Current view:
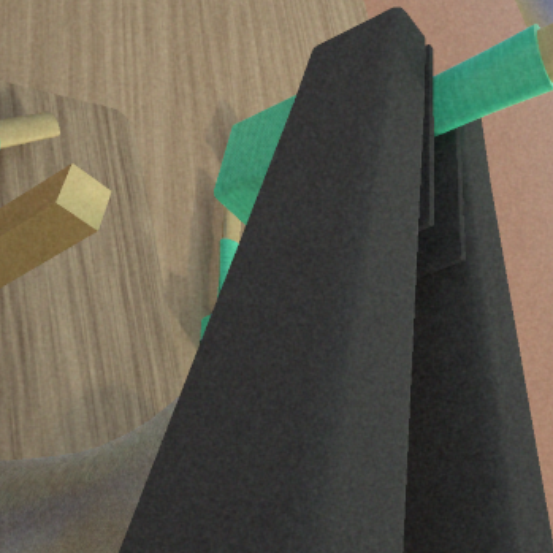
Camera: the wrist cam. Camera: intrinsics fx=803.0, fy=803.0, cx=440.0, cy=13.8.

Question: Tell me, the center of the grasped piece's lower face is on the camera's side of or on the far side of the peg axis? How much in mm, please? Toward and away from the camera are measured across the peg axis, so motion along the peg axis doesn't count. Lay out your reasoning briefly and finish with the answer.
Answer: Leading end at (253, 187), peg at (85, 196)
Gap along the axis ≈ 22.1 mm
Pushed straight on, it lands at (158, 241)
Its miss has a component of 41.7 px away from the camera
Scale that way ≈ 4.18 px/mm
Offset = 41.7 / 4.18 = 10.0 mm
Answer: 10.0 mm to the far side
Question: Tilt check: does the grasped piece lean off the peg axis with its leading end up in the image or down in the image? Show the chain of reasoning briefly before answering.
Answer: Leading end at (253, 187)
50 mm back along its center line: (514, 69)
If it were straight, that would be at (503, 46)
The difference has a component of 24.8 px down in the image
At about 6.52 px/mm, that's 24.8 / 6.52 = 3.8 mm
Its tail end leans asin(3.8 / 50) = 4° that way, so its leading end points up in the image
Answer: up
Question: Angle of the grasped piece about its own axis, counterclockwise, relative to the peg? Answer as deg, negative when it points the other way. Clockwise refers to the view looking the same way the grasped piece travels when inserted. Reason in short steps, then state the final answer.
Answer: Across its leading end, its midline runs from (222, 157) to (283, 215)
Matched to the peg, that would run from (221, 158) to (284, 214)
So it's rolled about 2° clockwise
Answer: -2
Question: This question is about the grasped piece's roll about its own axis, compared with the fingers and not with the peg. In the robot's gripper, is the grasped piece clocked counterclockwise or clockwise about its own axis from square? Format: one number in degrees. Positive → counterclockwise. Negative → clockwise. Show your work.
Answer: Across its leading end, its midline runs from (222, 157) to (283, 215)
Square in the fingers, that would run from (222, 157) to (283, 215)
So it's rolled about 0°
Answer: 0
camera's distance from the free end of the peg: 14.9 cm
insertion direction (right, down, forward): [-0.83, 0.49, 0.27]
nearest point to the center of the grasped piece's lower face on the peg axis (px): (184, 136)
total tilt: 4°
